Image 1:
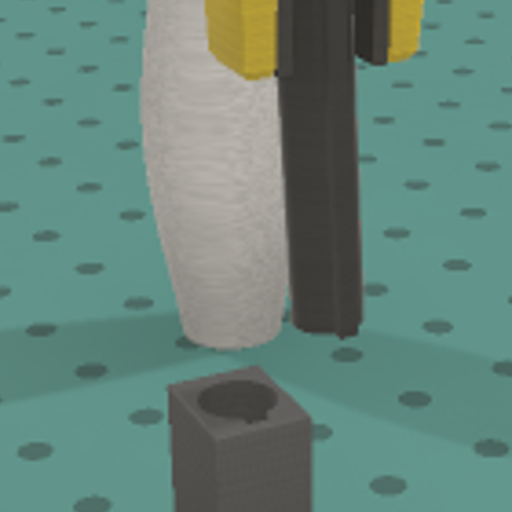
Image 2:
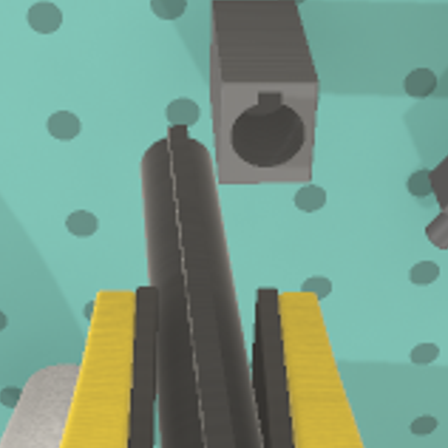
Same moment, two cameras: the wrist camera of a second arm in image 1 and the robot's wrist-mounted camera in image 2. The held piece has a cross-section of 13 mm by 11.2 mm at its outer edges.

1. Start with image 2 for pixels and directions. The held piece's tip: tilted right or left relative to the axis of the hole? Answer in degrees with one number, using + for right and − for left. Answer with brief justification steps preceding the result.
Tip at [176, 166]
50 mm back along its center line: [203, 382]
If it were straight, that would be at [184, 383]
The difference has a component of 19.2 px right
At about 8.53 px/mm, that's 19.2 / 8.53 = 2.3 mm
Its tail end leans asin(2.3 / 50) = 3° that way, so its tip points left
Answer: -3

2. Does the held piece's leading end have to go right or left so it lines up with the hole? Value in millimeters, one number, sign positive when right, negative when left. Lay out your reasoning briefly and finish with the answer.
Tip at [176, 166], hole at [268, 135]
Gap along the axis ≈ 10.4 mm
Pushed straight in, it lands at [175, 133]
Its miss has a component of 92.0 px left
Scale that way ≈ 6.17 px/mm
Offset = 92.0 / 6.17 = 14.9 mm
Answer: 14.9

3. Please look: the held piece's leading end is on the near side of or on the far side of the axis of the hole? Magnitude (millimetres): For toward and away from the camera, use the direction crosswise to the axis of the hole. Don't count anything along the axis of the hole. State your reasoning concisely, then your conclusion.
Image 2: tip at [176, 166], hole at [268, 135]
Image 1: tip at [327, 318], hole at [237, 399]
Let g be the gap along the axis, d the offset away from image 2's camera, and s the offset to the right in image 2
s ≈ -14.9 mm
In image 2 it looks 2.3 mm out along the axis: 0.5 g + 0.86 d + 0.07 s = 2.3
In image 1 it looks 11.8 mm out along the axis: 0.88 g + 0.41 d - 0.24 s = 11.8
Solving: g = 10.3 mm, d = -2.1 mm
Answer: 2.1 mm to the near side
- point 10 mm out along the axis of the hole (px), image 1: [235, 339]
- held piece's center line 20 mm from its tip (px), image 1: [321, 195]
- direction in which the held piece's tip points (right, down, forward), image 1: [0.05, 0.87, 0.49]
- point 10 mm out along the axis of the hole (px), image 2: [273, 167]
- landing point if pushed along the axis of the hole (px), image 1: [328, 379]

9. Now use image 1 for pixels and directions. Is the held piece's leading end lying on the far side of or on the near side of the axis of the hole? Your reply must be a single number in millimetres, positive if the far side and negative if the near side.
6.0

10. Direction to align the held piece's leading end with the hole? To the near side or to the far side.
near side
